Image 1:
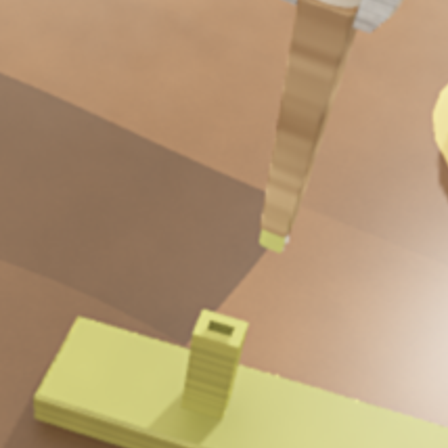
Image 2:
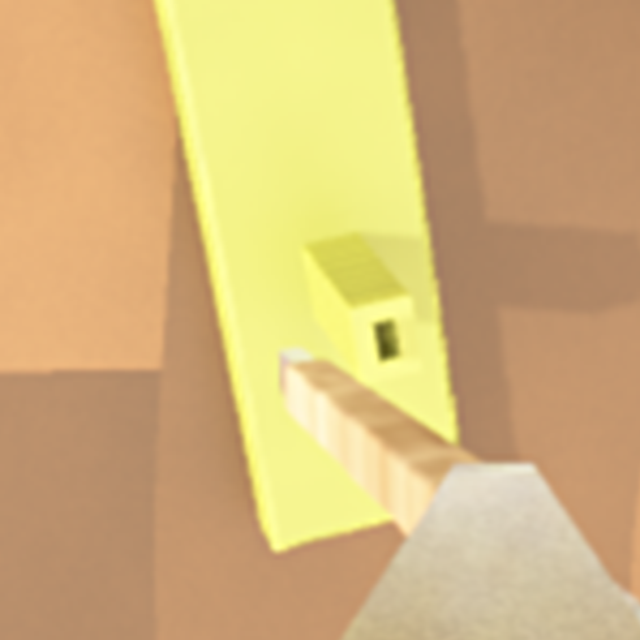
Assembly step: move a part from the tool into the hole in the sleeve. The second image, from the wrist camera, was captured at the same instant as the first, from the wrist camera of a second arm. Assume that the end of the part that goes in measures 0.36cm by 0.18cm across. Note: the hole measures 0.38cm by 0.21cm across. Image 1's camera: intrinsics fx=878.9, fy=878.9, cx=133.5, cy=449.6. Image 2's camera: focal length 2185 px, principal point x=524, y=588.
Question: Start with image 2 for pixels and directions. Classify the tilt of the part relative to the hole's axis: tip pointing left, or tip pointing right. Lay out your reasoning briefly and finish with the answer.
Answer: Tip at x=287, y=367
20 mm back along its center line: x=390, y=453
If it were straight, that would be at x=352, y=468
The difference has a component of 39.6 px right
At about 13.74 px/mm, that's 39.6 / 13.74 = 2.9 mm
Its tail end leans asin(2.9 / 20) = 8° that way, so its tip points left
=> Left
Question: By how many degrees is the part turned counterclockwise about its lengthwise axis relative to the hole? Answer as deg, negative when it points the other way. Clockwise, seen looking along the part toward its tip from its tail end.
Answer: -8
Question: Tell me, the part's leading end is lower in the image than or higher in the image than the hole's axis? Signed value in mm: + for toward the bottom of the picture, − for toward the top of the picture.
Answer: -2.3
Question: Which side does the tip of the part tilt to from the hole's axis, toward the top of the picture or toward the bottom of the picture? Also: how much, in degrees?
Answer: Down, 2 deg
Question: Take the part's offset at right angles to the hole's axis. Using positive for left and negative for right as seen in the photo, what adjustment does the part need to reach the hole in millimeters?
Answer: -10.4 mm
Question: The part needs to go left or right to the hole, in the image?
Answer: Right
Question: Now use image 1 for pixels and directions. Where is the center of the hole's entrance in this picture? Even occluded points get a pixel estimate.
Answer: x=220, y=328
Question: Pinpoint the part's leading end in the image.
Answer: x=272, y=246
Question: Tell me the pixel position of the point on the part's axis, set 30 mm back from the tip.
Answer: x=316, y=67
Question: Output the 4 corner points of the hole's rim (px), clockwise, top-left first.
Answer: x=210, y=319, x=235, y=327, x=231, y=336, x=206, y=329
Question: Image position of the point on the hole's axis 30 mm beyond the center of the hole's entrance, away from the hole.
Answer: x=256, y=149
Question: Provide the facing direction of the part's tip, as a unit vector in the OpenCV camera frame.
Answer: [-0.02, 0.46, 0.89]
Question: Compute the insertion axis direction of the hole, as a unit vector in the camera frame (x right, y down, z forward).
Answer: [-0.06, 0.58, 0.81]
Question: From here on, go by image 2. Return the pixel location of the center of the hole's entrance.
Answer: x=386, y=340
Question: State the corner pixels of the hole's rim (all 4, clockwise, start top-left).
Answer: x=371, y=322, x=395, y=316, x=401, y=358, x=378, y=364
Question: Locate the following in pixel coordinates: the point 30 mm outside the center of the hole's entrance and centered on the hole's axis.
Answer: x=498, y=486
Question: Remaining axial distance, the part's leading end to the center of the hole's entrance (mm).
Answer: 8.5 mm
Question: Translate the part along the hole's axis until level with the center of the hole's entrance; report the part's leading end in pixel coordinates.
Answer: x=262, y=329
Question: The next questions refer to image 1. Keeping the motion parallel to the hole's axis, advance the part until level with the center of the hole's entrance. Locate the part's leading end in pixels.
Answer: x=261, y=289
